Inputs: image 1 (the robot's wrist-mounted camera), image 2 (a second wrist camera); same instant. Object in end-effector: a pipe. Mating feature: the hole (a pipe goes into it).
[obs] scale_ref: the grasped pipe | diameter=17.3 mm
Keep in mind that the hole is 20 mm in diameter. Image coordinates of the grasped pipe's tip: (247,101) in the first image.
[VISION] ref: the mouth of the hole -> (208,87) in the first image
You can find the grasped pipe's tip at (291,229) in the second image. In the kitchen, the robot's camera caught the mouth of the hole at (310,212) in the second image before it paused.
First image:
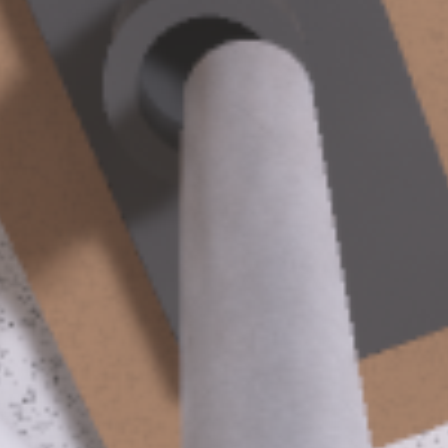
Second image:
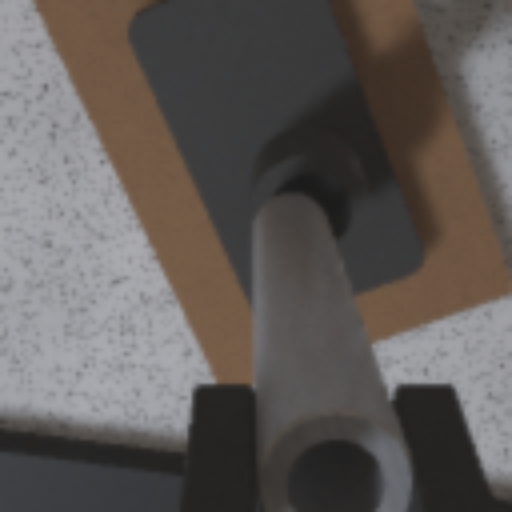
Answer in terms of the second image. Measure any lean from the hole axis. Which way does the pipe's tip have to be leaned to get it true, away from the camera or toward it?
Toward
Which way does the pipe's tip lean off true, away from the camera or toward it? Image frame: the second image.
Away
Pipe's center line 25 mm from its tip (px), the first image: (254,183)
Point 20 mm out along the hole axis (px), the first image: (210,123)
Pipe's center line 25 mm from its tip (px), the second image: (295,256)
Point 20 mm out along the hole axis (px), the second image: (315,245)
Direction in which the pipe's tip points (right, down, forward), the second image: [0.00, -0.18, 0.98]
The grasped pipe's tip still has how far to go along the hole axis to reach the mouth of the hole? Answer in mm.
Can't tell exactly at this size: probably 6 to 31 mm. A closer look would help.
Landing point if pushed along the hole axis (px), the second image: (289,214)
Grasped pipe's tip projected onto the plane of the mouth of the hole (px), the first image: (244,84)
